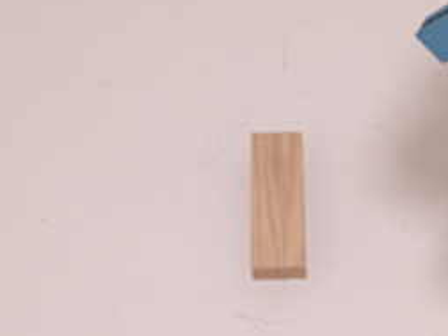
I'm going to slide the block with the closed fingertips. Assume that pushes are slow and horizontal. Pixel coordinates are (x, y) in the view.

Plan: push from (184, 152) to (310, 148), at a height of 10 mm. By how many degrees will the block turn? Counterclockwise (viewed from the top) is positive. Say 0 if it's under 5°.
-52
